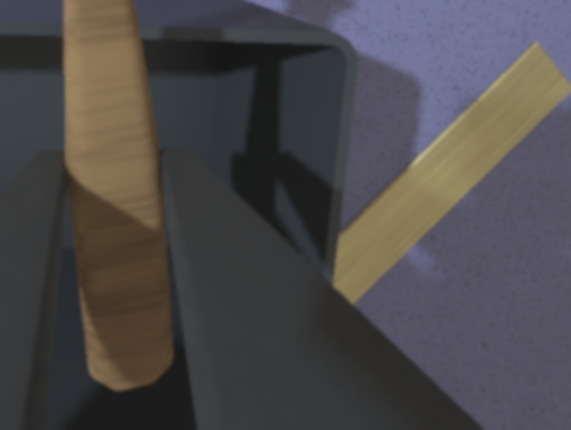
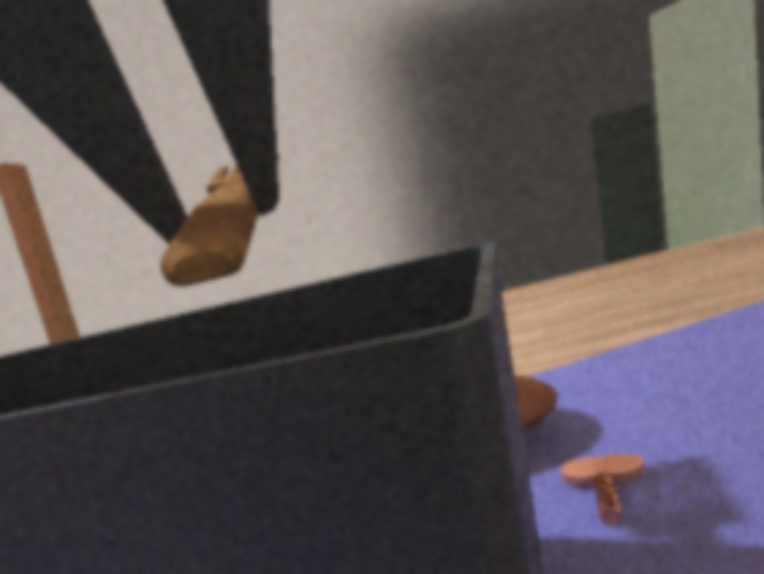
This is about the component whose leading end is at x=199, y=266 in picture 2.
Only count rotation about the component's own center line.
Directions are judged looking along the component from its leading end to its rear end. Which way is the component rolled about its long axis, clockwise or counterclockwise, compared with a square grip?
Clockwise

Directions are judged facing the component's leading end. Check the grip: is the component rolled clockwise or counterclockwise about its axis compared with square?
Clockwise

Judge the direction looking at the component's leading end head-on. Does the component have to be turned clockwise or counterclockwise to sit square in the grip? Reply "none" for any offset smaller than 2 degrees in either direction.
Counterclockwise
